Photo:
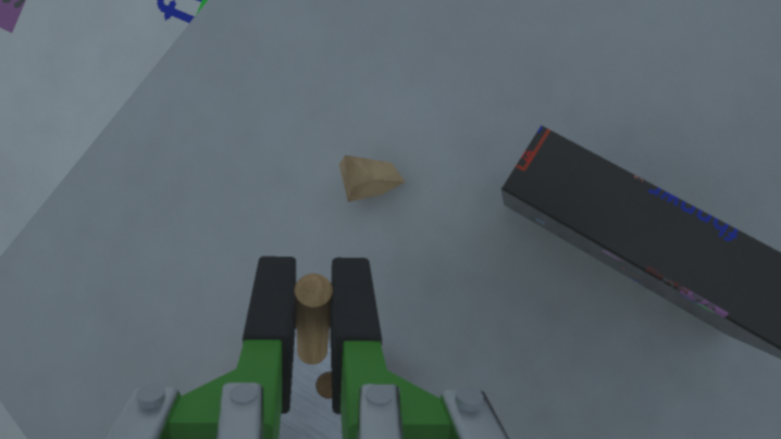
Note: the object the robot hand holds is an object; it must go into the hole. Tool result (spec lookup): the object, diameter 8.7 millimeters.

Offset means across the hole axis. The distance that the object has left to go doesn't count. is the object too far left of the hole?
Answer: yes

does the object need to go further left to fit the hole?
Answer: no

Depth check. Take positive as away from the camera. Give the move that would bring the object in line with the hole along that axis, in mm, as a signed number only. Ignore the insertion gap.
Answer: +1.2

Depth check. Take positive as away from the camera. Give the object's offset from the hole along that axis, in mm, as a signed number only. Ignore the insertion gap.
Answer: -1.2

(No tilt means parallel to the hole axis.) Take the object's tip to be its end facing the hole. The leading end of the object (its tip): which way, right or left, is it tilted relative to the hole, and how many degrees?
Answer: Left, 2.2°
